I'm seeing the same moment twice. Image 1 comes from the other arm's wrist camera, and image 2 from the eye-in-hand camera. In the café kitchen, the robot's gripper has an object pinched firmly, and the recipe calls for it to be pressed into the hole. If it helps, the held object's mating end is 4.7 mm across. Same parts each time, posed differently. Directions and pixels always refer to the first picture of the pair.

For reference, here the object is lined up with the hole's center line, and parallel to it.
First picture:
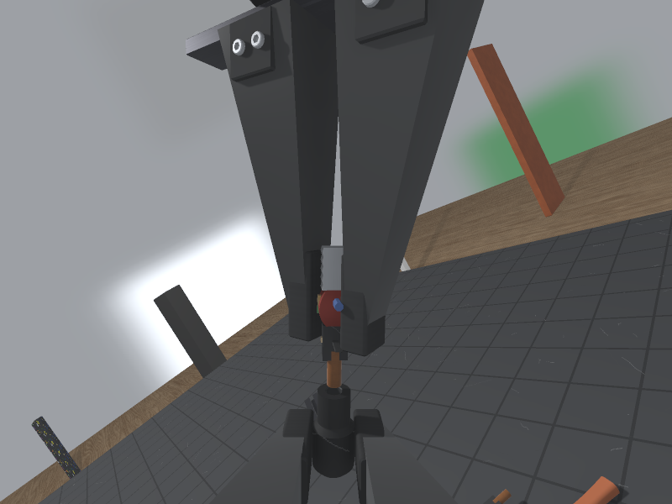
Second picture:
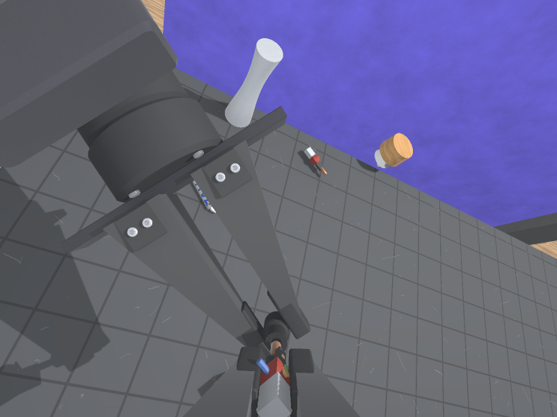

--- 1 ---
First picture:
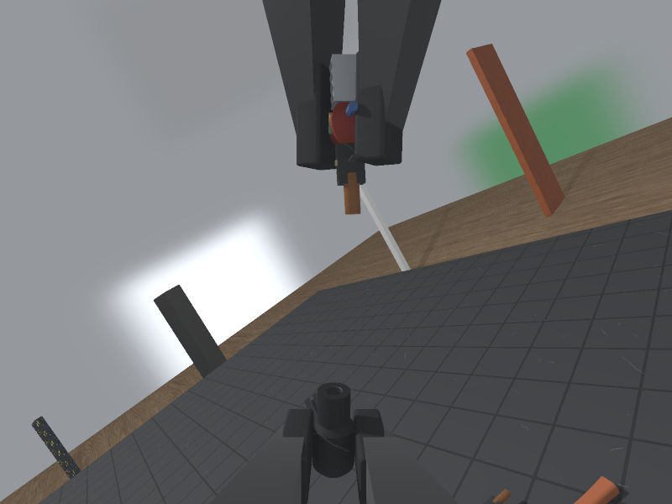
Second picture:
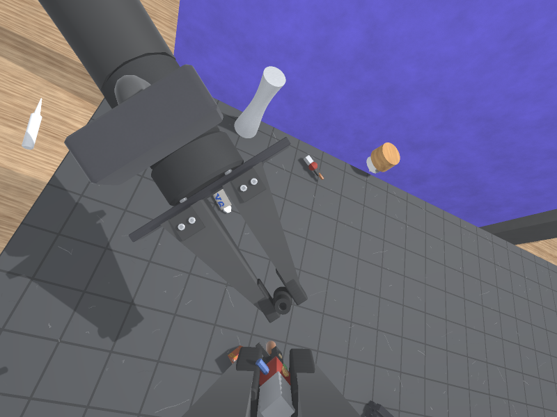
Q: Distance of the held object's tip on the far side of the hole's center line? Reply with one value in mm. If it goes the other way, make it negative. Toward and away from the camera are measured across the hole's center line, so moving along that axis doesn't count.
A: -3.5

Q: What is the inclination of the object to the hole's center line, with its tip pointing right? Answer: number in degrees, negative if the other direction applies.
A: 4
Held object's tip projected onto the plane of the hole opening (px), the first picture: (350, 396)

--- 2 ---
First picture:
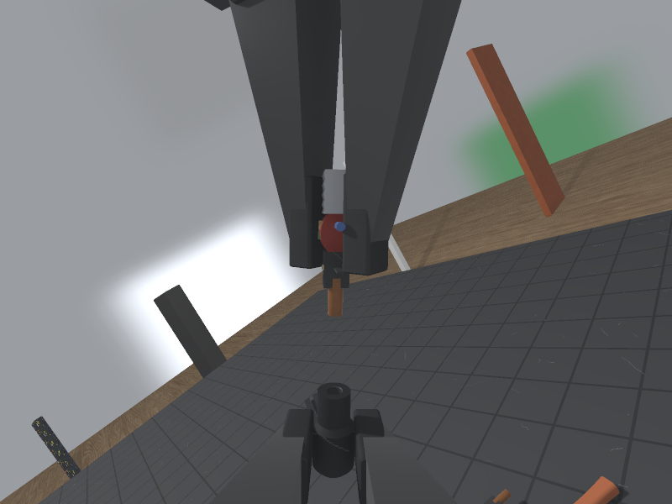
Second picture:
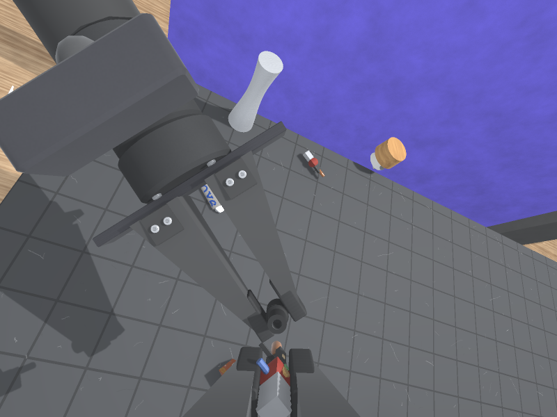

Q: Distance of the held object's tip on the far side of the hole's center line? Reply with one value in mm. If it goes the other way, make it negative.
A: 0.1

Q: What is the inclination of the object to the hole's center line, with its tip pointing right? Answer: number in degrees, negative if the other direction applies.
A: 0
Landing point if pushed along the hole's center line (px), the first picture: (334, 390)

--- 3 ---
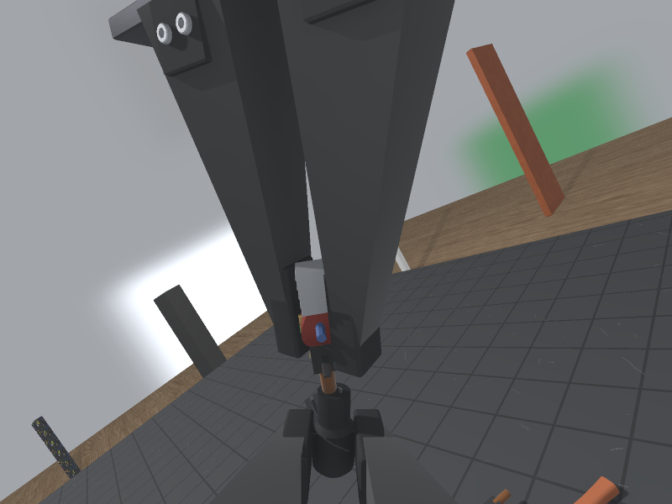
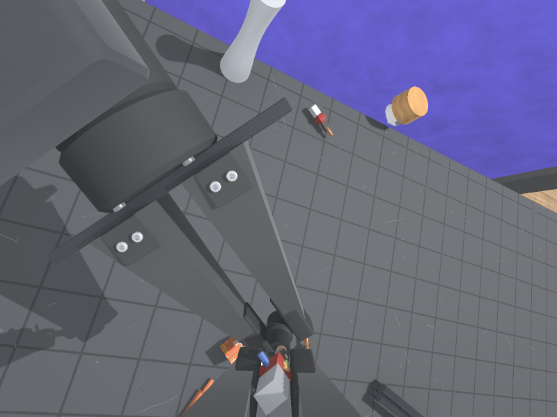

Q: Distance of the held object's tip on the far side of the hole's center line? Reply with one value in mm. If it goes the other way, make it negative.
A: -0.5

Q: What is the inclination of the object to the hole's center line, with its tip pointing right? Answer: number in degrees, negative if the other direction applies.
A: 7
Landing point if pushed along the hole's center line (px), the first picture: (329, 391)
